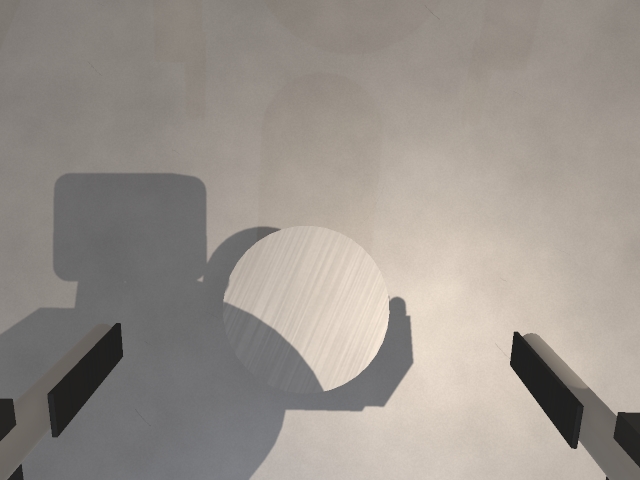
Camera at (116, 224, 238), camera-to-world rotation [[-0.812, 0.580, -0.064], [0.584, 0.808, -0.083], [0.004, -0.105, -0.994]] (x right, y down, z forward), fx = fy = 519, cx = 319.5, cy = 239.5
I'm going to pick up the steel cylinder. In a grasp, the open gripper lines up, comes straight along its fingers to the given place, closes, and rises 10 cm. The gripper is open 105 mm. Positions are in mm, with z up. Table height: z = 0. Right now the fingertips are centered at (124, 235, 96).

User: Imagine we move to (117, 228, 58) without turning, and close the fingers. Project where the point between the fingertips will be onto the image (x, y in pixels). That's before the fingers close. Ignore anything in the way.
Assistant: (322, 304)

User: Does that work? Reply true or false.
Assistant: true
